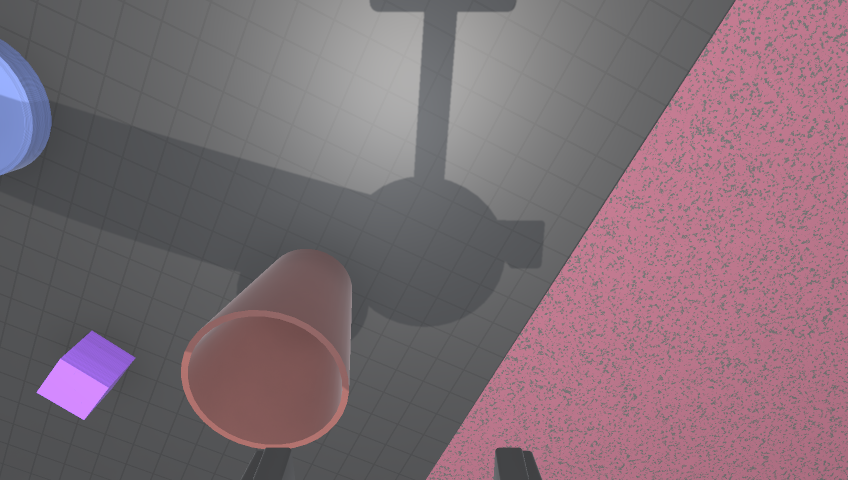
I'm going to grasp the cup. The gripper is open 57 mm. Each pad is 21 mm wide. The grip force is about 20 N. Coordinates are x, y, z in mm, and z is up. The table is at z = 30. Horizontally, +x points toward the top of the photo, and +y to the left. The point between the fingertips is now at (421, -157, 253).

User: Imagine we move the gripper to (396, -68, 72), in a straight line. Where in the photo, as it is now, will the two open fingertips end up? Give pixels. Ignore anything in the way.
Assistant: (223, 283) and (315, 283)

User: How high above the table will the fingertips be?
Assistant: 42 mm

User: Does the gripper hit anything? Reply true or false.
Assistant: true

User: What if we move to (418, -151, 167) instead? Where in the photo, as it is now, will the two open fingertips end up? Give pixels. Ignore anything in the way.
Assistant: (326, 333) and (456, 332)

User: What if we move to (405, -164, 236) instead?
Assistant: (332, 477) and (506, 478)
